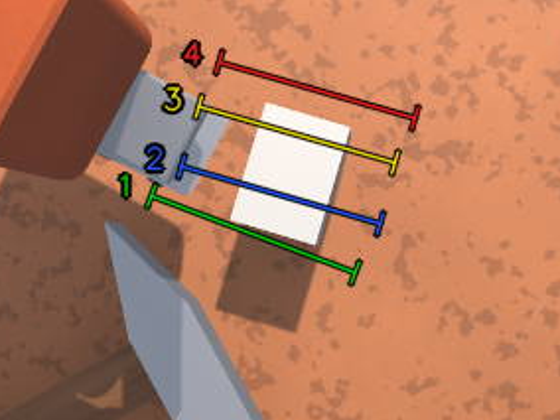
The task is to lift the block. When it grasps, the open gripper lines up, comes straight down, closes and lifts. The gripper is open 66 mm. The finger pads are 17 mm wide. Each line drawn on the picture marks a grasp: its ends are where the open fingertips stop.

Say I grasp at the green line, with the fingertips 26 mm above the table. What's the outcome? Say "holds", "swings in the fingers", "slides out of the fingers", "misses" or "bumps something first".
holds
